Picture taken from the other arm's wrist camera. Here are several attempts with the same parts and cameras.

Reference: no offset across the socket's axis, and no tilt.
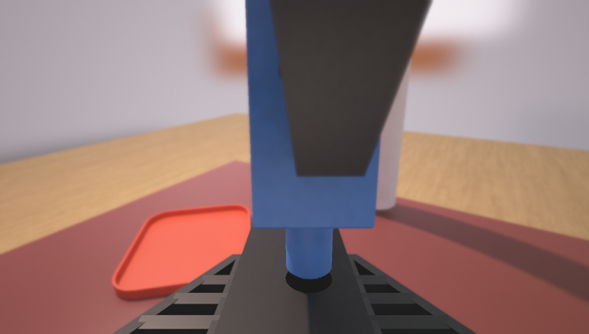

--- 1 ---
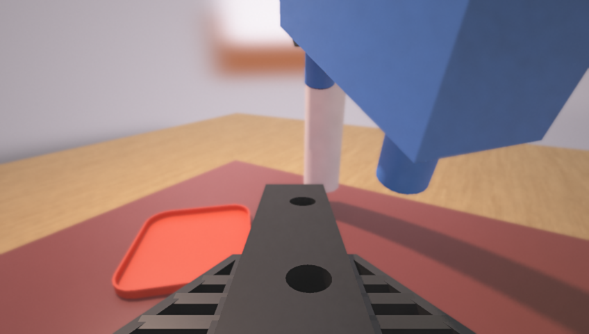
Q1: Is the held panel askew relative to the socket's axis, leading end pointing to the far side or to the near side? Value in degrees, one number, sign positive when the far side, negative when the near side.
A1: 25

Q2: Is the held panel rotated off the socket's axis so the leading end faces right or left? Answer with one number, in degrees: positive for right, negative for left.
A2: -3
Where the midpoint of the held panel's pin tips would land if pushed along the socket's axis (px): [345, 236]
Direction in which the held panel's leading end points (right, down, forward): [0.00, 0.78, 0.62]

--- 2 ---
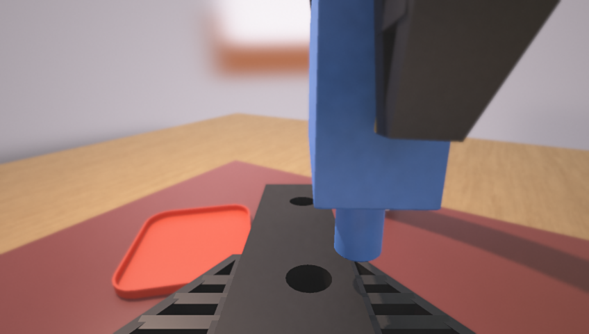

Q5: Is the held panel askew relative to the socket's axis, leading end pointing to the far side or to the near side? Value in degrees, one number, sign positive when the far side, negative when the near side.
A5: 2

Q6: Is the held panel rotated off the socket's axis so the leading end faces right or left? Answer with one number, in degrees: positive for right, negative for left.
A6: 0
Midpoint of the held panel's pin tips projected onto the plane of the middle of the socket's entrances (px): [341, 228]
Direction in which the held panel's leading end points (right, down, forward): [0.00, 0.96, 0.27]

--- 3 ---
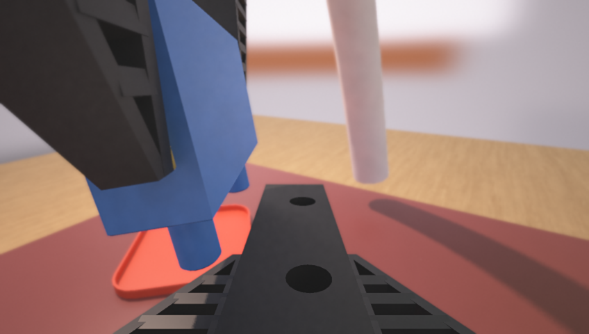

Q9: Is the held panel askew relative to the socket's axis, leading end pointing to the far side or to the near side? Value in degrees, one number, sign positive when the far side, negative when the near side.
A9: 2

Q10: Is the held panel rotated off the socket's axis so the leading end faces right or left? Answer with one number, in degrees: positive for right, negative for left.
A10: 10
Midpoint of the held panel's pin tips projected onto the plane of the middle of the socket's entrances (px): [224, 221]
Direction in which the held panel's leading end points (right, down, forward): [0.16, 0.95, 0.27]

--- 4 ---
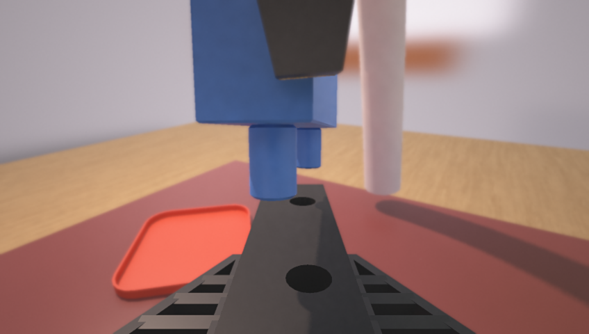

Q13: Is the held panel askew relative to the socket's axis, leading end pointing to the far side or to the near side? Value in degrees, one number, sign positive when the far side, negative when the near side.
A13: -6

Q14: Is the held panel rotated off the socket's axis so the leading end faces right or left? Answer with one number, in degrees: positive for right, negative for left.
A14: 0
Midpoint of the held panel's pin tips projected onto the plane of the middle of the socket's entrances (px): [295, 227]
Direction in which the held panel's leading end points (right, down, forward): [0.00, 0.99, 0.12]

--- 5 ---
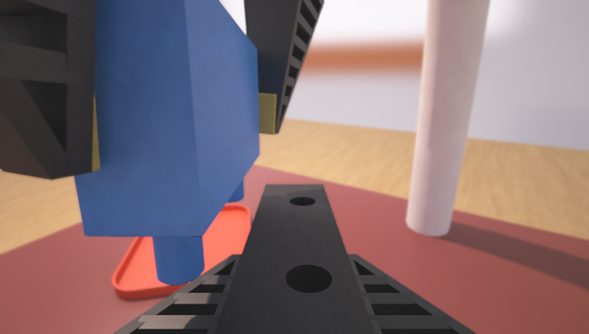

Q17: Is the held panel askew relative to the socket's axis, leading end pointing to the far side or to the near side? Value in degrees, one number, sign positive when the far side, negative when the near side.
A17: 0

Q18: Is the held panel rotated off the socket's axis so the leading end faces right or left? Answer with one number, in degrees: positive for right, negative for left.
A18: 0
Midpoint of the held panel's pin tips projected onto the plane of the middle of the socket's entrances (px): [213, 228]
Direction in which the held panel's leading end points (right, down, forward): [0.00, 0.97, 0.23]

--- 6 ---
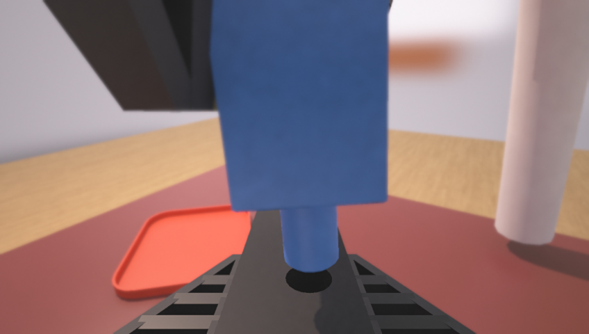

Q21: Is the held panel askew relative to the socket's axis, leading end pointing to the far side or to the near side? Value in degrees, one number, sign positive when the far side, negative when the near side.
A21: 1

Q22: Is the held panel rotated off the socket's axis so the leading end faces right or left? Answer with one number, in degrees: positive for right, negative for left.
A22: 4
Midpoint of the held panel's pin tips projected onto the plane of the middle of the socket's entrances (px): [306, 242]
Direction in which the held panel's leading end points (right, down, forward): [0.07, 0.97, 0.24]

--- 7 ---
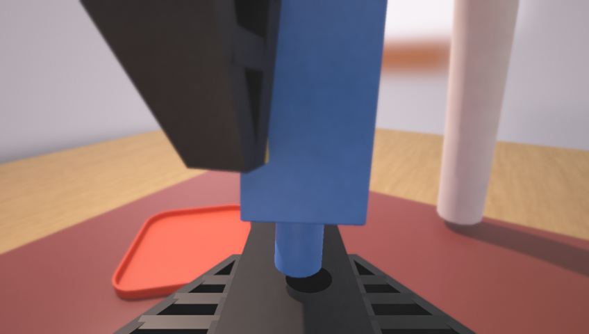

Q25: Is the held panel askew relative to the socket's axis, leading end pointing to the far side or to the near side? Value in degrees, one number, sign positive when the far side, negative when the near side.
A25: -1

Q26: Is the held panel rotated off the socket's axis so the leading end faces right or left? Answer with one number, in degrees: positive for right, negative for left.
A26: -2
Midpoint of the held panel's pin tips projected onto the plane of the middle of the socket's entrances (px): [296, 230]
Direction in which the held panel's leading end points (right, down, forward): [-0.04, 0.98, 0.21]
